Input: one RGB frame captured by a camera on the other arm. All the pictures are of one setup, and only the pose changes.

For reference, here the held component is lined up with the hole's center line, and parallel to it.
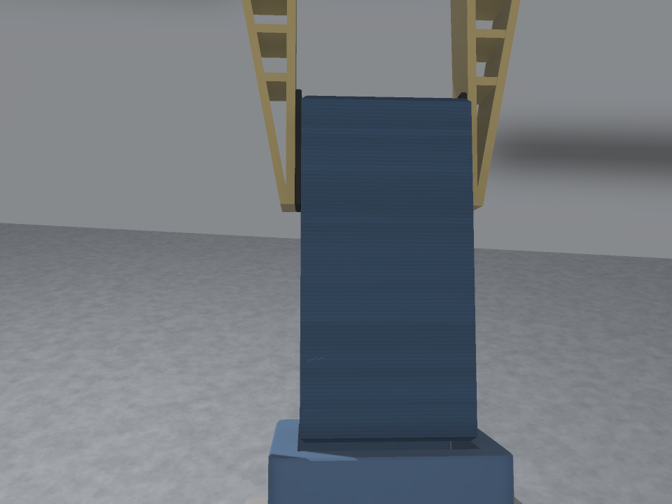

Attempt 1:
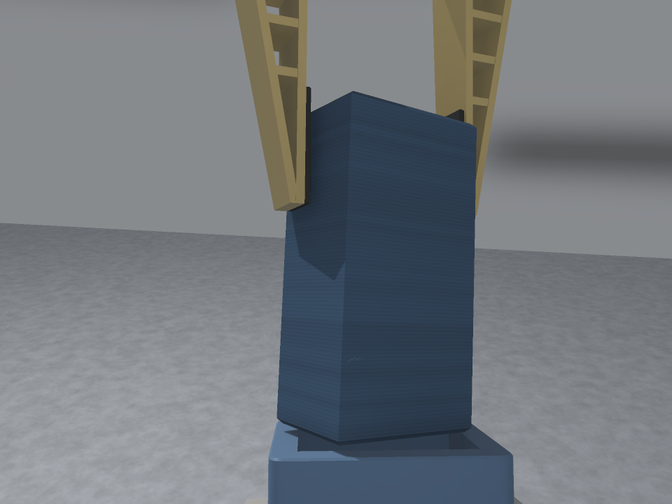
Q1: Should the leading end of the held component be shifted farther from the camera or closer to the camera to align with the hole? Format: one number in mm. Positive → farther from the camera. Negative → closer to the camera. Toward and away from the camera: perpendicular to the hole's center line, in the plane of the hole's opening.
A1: -3

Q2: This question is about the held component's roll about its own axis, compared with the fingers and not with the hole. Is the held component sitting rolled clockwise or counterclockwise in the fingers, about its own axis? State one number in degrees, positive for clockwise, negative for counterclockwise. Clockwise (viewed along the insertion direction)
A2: -10

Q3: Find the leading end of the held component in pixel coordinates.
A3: [373, 427]

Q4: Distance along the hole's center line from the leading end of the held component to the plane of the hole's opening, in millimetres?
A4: 1 mm

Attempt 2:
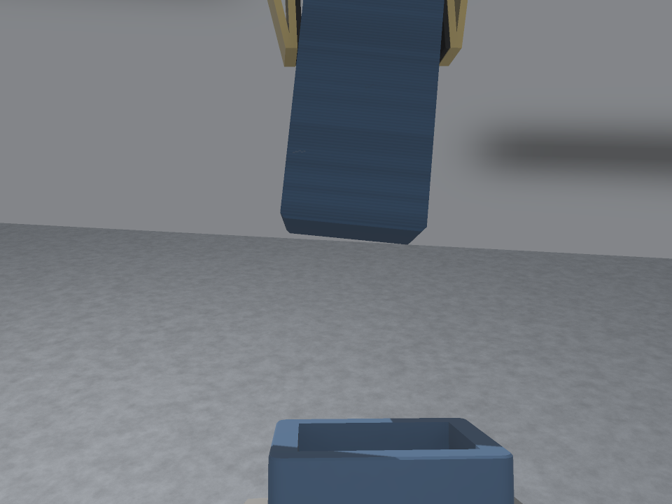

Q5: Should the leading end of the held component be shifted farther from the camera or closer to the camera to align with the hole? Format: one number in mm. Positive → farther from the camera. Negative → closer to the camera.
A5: -19

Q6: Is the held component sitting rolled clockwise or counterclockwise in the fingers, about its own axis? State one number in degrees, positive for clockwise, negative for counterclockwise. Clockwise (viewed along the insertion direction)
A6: 5

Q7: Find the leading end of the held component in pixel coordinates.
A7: [350, 232]

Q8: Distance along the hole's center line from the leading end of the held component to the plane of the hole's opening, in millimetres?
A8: 42 mm

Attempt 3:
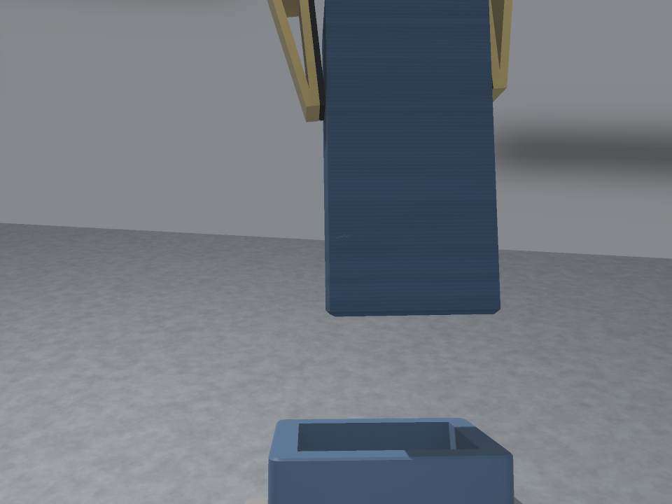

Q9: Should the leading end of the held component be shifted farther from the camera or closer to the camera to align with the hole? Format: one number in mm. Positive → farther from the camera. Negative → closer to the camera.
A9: -3

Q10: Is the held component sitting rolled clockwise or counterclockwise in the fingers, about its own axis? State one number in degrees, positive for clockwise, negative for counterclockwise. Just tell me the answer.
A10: 0

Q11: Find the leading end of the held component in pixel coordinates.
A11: [405, 314]

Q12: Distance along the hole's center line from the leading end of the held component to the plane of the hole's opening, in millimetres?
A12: 24 mm

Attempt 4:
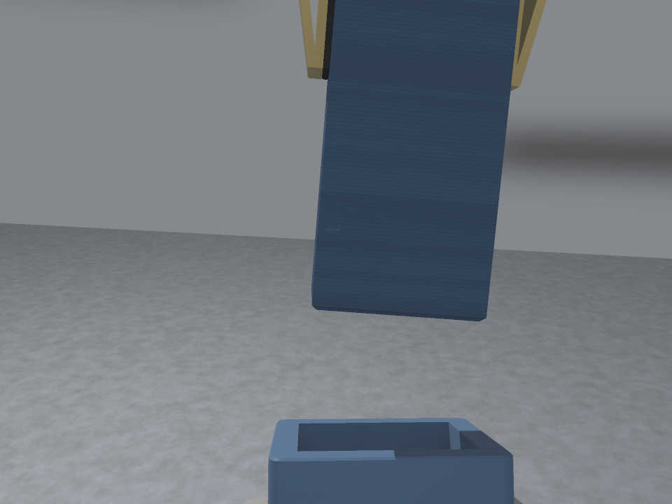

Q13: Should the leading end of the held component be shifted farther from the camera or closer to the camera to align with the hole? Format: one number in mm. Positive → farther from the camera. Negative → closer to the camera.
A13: 0

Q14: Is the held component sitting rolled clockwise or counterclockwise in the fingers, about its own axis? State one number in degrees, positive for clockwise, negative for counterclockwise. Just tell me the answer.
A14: 0

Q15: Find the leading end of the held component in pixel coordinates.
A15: [390, 305]

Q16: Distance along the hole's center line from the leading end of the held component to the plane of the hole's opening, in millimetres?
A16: 26 mm

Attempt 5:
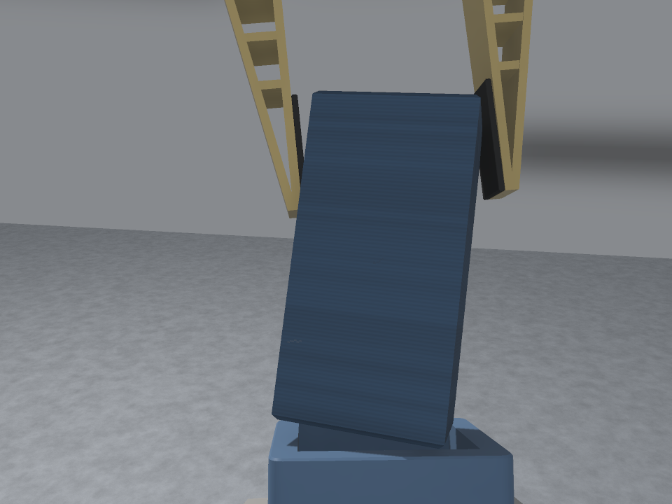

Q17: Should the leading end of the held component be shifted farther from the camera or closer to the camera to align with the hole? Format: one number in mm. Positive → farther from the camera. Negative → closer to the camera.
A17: 0

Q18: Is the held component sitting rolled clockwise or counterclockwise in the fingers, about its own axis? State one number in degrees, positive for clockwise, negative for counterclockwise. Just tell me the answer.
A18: 18

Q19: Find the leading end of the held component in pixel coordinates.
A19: [367, 423]

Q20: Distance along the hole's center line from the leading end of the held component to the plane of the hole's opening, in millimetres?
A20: 2 mm

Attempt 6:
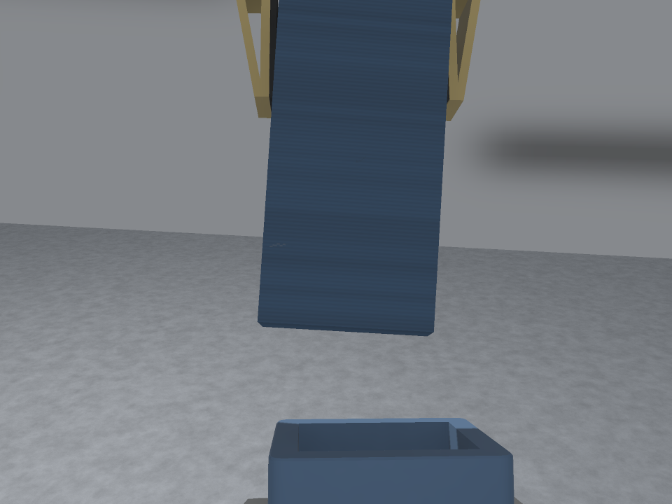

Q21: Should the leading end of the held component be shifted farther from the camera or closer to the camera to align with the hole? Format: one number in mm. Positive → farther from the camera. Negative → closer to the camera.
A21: 1

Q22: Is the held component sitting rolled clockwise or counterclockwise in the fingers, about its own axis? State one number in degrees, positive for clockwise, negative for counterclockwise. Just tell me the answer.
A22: 0

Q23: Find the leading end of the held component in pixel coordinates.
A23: [342, 326]

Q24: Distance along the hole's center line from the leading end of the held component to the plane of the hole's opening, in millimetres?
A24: 21 mm

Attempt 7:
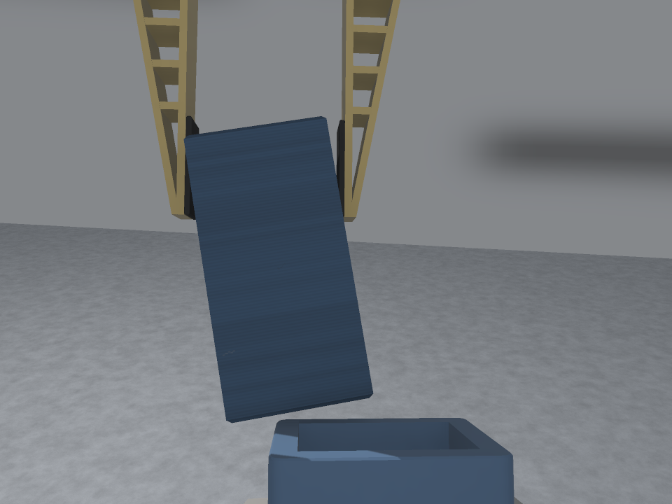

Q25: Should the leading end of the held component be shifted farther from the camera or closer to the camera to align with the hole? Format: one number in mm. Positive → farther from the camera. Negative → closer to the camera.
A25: -21

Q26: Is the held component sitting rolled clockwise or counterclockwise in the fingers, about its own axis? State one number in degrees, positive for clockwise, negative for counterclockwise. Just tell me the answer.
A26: 0

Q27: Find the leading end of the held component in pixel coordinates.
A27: [300, 402]

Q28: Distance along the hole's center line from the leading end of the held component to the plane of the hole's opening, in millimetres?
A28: 3 mm
